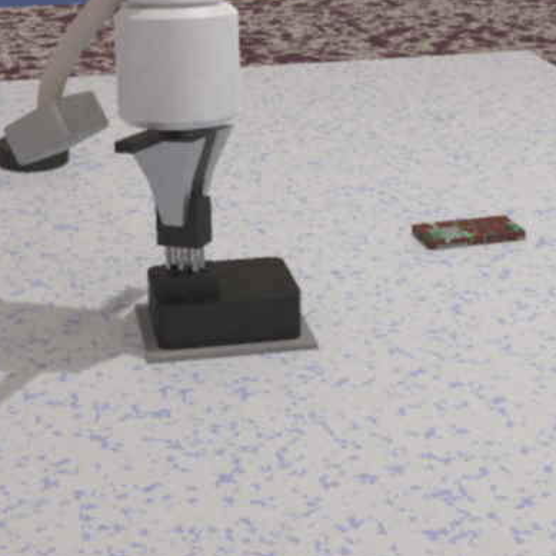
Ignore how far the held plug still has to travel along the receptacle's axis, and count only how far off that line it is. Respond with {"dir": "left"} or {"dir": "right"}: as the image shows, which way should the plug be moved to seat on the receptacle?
{"dir": "right"}

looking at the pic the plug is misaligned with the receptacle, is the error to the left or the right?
to the left

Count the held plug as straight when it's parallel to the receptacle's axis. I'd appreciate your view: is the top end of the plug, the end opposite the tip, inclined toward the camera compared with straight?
No

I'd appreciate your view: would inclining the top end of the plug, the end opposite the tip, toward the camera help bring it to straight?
Yes

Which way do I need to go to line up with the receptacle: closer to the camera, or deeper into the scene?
Deeper into the scene.

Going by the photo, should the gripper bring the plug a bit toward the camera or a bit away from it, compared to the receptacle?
A bit away from the camera, 4 mm.

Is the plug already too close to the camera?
Yes
